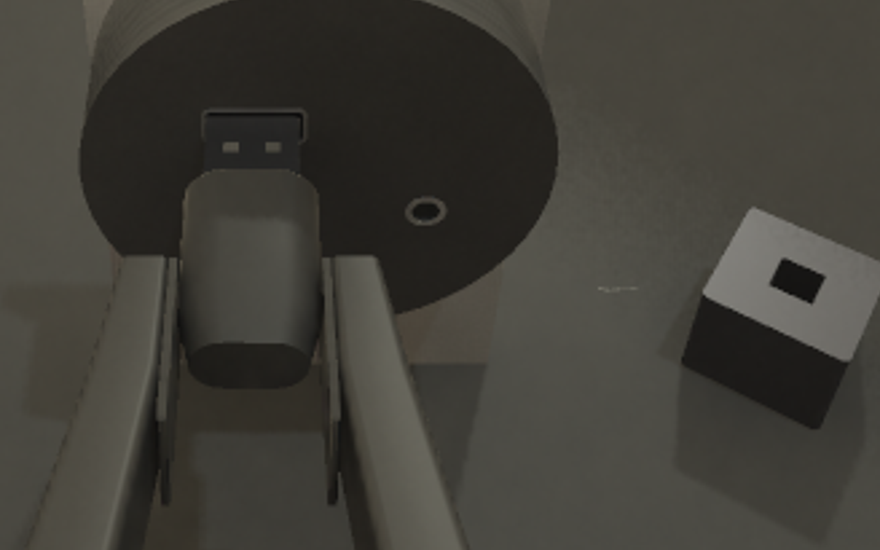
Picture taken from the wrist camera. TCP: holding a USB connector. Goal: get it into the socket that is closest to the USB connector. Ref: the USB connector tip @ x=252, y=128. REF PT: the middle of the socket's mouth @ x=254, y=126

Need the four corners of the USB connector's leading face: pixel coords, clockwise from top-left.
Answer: x=205, y=115, x=298, y=116, x=298, y=141, x=206, y=140

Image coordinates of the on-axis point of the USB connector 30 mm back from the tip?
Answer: x=249, y=311

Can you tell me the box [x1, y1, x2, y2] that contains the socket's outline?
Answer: [205, 112, 303, 141]

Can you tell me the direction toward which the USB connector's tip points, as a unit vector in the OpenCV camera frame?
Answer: [0.01, -0.63, 0.77]

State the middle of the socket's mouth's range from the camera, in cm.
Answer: 17.7 cm

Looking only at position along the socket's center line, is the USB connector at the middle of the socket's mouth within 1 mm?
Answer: yes

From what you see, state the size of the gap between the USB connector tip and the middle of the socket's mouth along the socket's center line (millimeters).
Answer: 0.2 mm

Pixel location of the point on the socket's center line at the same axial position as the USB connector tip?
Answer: x=254, y=127

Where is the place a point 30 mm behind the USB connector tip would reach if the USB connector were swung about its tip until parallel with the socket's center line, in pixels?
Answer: x=251, y=312

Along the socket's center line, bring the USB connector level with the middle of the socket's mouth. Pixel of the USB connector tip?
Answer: x=252, y=127

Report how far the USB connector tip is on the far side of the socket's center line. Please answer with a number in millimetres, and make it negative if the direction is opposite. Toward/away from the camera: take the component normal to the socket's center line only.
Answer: 0.1

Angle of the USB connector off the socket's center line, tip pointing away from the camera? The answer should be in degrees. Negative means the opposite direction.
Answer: 0

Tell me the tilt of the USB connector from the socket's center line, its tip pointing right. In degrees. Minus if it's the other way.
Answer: 0
